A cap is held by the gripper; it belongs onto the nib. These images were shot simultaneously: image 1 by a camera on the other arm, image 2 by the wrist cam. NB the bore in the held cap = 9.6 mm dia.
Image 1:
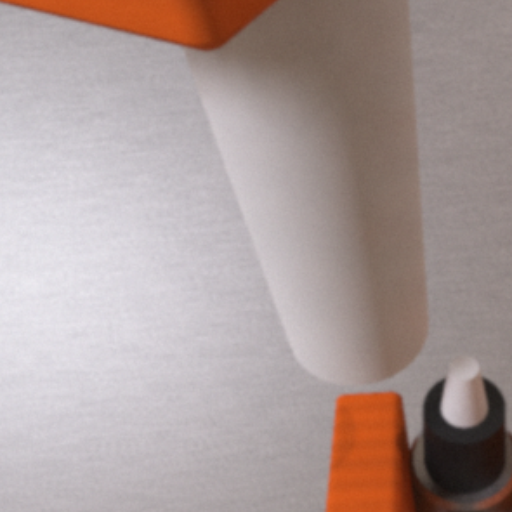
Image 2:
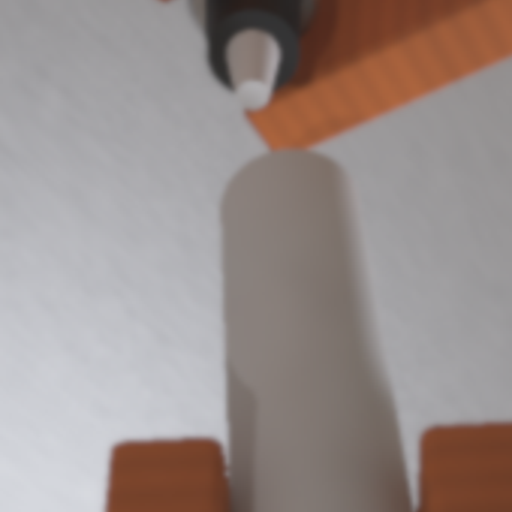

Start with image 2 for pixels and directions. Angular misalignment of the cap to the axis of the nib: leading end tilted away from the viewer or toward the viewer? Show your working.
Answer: If it were straight, the cap would be seen about 36° from end-on
It's seen about 34° from end-on
Its rear end leans 36 - 34 = 2° toward the viewer, so its leading end points away from the viewer
Answer: Away
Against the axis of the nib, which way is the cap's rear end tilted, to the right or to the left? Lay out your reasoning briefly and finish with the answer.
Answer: Leading end at (290, 208)
30 mm back along its center line: (317, 473)
If it were straight, that would be at (298, 484)
The difference has a component of 18.5 px to the right
At about 15.54 px/mm, that's 18.5 / 15.54 = 1.2 mm
Its rear end leans asin(1.2 / 30) = 2° that way, so its leading end points to the left
Answer: Right
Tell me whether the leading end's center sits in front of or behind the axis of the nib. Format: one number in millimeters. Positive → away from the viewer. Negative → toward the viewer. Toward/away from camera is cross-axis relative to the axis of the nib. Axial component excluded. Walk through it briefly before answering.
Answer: Image 2: leading end at (290, 208), nib at (252, 95)
Image 1: leading end at (359, 328), nib at (464, 367)
Let g be the gap along the axis, d the offset away from image 2's camera, and s the offset to the right in image 2
s ≈ 2.9 mm
In image 2 it looks 8.8 mm out along the axis: 0.51 g + 0.86 d - 0.02 s = 8.8
In image 1 it looks -8.5 mm across the axis (right is positive): -0.87 d - 0.49 s = -8.5
Solving: g = 3.6 mm, d = 8.1 mm
Answer: 8.1
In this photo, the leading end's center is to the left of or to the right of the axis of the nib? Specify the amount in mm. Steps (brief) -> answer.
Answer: Leading end at (290, 208), nib at (252, 95)
Gap along the axis ≈ 3.6 mm
Pushed straight on, it lands at (289, 182)
Its miss has a component of 35.3 px to the right
Scale that way ≈ 12.36 px/mm
Offset = 35.3 / 12.36 = 2.9 mm
Answer: 2.9 mm right
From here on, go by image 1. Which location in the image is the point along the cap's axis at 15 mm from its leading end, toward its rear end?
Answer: (330, 188)
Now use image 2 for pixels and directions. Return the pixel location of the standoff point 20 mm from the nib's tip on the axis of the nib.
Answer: (251, 253)
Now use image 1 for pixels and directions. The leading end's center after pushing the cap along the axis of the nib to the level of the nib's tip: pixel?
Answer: (364, 354)
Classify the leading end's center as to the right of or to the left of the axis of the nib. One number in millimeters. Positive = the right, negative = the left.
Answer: -8.3
